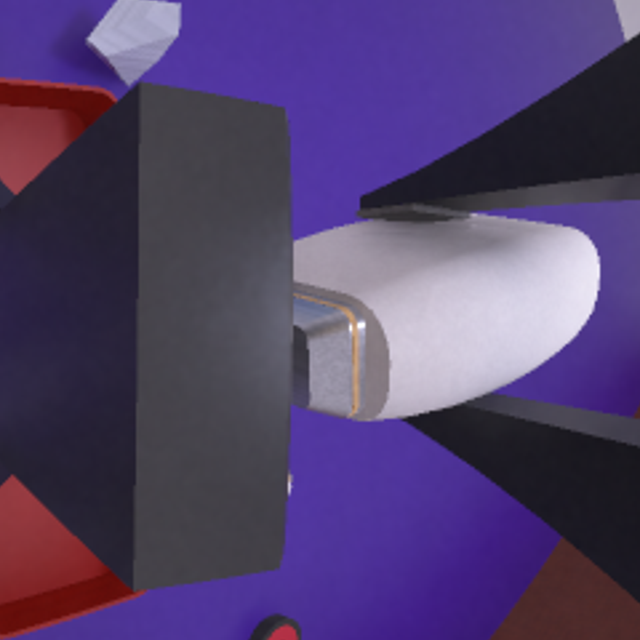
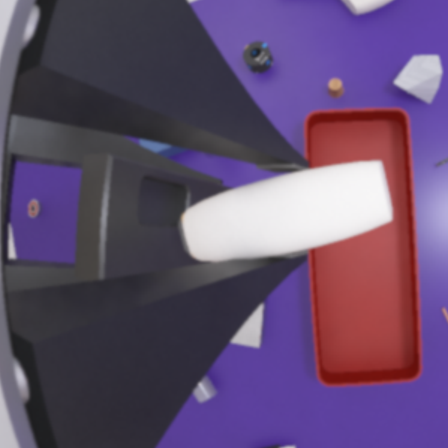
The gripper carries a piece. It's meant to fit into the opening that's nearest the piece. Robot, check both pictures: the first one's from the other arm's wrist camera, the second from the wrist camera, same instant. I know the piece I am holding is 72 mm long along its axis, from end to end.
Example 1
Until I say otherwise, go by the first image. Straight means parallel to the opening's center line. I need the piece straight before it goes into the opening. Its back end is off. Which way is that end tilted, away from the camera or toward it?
Away from the camera.
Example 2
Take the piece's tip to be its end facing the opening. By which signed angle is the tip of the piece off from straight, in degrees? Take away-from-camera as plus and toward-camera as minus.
-3.9°
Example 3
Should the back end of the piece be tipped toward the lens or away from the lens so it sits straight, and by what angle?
Toward the lens, 3.9°
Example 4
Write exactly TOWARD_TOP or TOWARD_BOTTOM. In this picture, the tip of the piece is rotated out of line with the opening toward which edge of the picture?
TOWARD_BOTTOM
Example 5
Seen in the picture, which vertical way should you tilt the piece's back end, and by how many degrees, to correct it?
Down, 14.7°
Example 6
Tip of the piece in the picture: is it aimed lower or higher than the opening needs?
lower
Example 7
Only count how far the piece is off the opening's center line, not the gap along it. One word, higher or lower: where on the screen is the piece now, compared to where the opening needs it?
lower
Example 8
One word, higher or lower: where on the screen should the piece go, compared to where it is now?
higher
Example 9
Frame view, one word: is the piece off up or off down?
down
